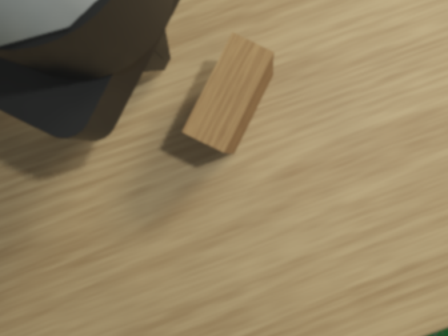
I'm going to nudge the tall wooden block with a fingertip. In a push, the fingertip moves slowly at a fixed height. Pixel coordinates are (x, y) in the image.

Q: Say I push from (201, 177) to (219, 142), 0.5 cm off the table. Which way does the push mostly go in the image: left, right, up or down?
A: up

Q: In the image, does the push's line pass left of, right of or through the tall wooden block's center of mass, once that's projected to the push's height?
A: Through it

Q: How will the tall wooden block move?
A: It slides along with almost no turn.
